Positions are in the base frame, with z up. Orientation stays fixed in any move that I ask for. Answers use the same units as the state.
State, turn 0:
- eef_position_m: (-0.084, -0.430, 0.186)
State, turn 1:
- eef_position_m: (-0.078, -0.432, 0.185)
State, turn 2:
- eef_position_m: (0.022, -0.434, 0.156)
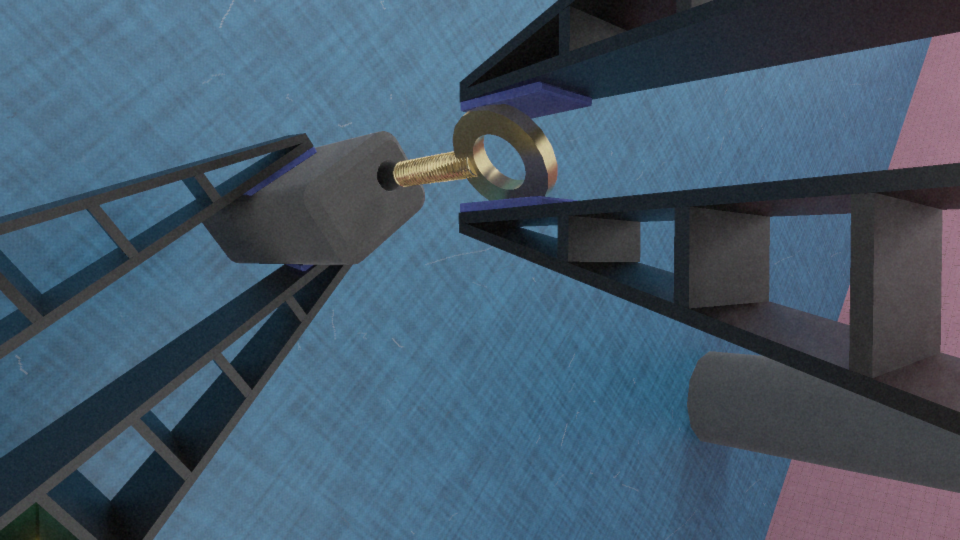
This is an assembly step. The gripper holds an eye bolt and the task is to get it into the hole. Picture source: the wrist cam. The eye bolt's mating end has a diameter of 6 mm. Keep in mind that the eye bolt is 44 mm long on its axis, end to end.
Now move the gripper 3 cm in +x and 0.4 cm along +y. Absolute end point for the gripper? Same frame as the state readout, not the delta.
(0.052, -0.430, 0.156)
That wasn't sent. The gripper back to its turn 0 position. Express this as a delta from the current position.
(-0.106, 0.004, 0.030)
